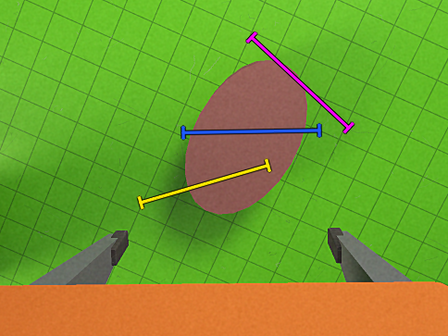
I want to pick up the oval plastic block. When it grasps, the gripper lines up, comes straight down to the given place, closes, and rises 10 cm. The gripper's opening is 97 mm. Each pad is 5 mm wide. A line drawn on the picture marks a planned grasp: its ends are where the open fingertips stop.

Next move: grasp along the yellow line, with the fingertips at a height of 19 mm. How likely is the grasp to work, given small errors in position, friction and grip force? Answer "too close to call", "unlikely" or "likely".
unlikely
